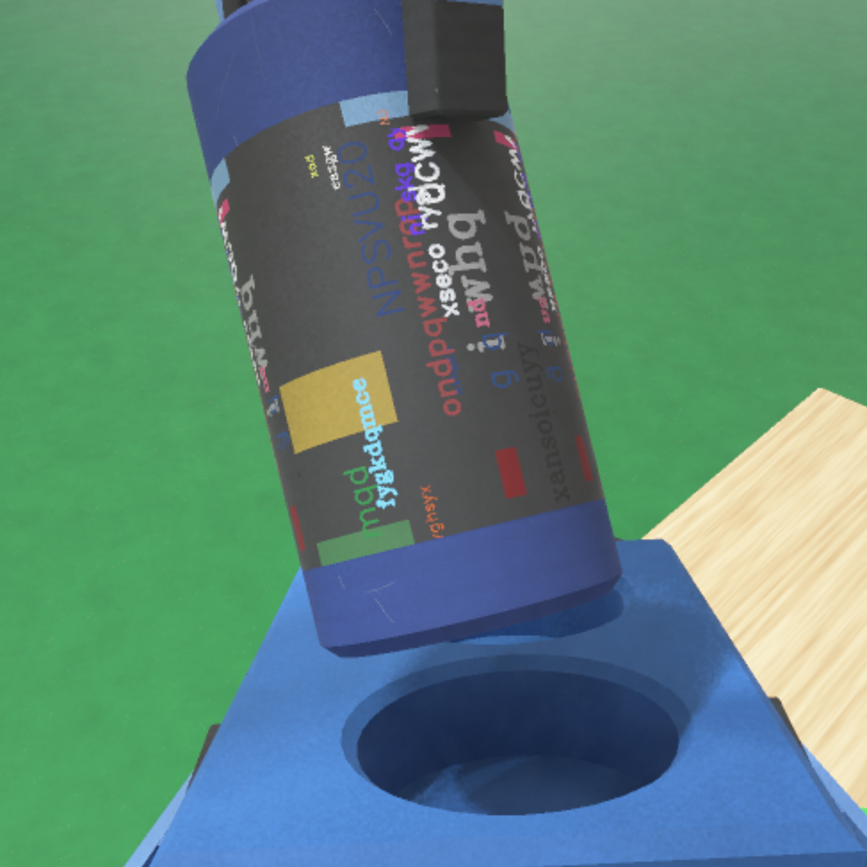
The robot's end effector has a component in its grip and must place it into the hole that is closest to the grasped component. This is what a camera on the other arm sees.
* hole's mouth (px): (516, 721)
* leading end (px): (475, 621)
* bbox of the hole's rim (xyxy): [355, 659, 678, 806]
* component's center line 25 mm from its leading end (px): (432, 442)
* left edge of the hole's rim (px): (356, 729)
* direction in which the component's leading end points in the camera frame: [0.23, 0.97, -0.02]
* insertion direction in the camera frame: [0.05, 0.97, 0.26]
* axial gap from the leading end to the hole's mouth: 15.9 mm
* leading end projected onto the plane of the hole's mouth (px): (481, 728)
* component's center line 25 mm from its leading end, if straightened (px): (465, 440)
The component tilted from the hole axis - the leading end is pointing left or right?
right
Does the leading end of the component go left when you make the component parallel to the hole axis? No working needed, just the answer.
yes
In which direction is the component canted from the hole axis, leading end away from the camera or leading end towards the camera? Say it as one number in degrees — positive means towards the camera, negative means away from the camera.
16
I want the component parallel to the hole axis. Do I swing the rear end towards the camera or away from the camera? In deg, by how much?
16° towards
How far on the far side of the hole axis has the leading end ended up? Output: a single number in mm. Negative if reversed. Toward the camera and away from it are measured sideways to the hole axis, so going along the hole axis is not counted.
-1.6
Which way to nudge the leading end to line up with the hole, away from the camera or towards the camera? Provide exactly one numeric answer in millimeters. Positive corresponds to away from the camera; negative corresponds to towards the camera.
1.6
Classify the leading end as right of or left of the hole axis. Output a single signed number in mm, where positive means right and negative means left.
-4.9
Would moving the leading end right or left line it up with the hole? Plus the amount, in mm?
4.9 mm right
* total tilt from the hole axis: 19°
